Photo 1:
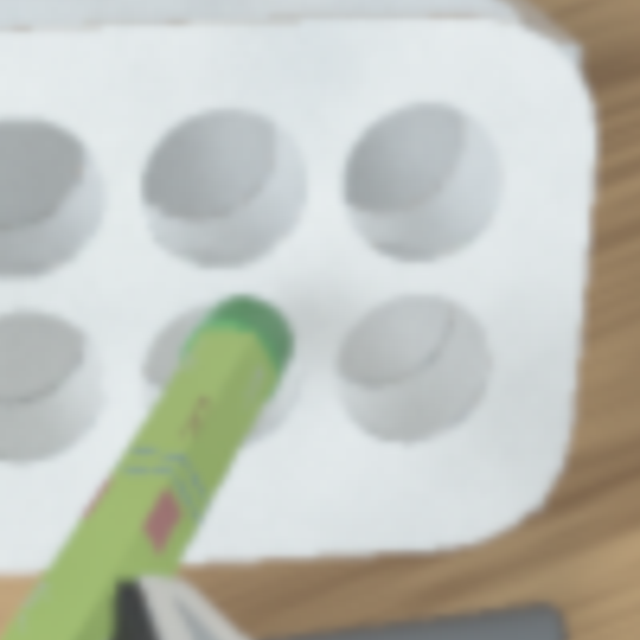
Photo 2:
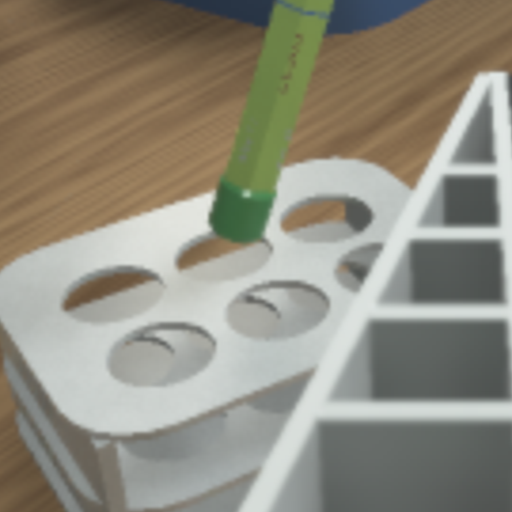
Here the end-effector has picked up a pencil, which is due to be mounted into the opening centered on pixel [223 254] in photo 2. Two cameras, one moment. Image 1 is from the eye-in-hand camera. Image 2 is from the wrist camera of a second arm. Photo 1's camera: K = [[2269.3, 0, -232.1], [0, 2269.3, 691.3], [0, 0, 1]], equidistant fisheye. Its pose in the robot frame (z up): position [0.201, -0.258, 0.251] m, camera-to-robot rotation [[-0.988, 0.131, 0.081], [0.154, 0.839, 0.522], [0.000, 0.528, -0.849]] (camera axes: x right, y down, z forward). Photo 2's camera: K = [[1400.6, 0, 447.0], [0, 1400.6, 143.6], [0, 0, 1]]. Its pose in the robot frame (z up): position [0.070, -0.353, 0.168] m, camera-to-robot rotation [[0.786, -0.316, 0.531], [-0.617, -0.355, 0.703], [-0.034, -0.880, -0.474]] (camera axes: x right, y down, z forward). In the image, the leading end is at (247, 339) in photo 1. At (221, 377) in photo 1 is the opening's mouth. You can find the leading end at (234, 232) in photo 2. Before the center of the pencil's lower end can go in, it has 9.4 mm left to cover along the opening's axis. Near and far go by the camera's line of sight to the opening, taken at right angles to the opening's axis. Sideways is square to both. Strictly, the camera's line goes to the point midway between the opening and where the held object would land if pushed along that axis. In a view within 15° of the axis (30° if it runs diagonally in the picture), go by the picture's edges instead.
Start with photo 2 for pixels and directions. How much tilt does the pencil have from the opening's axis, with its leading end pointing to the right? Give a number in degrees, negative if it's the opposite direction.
-22

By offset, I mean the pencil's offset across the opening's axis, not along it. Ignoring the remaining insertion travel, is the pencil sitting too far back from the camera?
No.

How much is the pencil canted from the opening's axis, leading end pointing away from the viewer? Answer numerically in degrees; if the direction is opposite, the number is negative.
-5

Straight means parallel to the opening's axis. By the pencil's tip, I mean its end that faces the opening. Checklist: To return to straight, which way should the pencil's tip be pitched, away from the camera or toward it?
The tip should be pitched 5° away from the camera.
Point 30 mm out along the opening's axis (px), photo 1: (276, 505)
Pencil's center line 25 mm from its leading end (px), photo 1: (196, 425)
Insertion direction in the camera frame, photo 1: [0.00, -0.53, 0.85]
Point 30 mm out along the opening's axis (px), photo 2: (204, 109)
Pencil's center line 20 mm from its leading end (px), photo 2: (265, 130)
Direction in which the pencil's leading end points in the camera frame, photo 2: [-0.31, 0.90, 0.31]
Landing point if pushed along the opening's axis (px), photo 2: (239, 277)
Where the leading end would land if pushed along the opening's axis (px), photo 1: (231, 304)
